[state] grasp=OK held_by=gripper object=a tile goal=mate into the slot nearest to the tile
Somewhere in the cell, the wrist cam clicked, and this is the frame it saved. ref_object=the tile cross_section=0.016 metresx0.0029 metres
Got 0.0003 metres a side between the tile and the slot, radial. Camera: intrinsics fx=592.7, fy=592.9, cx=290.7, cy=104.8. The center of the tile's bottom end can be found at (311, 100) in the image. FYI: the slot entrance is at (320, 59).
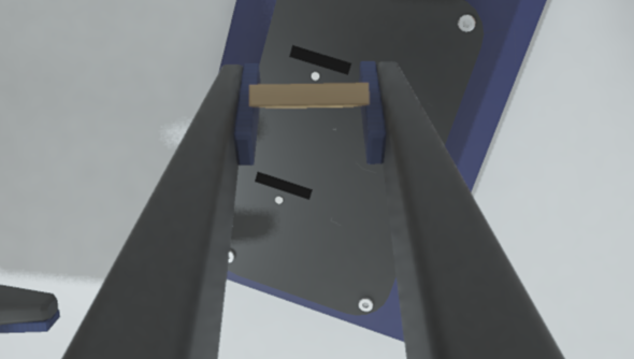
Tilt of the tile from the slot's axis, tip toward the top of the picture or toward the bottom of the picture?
down
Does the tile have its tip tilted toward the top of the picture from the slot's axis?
no
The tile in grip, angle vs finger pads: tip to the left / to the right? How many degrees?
0 degrees
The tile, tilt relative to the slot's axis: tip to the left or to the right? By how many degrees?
8 degrees left
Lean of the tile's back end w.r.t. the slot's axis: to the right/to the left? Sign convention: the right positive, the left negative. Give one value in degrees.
8
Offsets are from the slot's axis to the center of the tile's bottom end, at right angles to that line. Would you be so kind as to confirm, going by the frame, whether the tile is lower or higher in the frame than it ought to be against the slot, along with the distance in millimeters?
Lower, 2 mm
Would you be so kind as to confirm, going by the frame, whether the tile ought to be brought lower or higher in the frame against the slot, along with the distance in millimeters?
Higher, 2 mm
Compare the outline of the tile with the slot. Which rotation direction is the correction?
Clockwise
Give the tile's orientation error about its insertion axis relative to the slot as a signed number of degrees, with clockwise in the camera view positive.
-18°
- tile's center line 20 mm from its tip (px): (310, 98)
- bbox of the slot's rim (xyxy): [288, 44, 351, 75]
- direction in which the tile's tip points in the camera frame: [0.04, 0.01, 1.00]
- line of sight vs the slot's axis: 12 degrees
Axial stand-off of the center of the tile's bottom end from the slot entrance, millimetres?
Hard to tell from nearly end-on: about 25 to 42 mm. A side view would settle it.
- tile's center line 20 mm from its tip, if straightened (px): (294, 126)
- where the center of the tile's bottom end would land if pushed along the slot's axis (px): (331, 68)
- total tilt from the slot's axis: 16 degrees
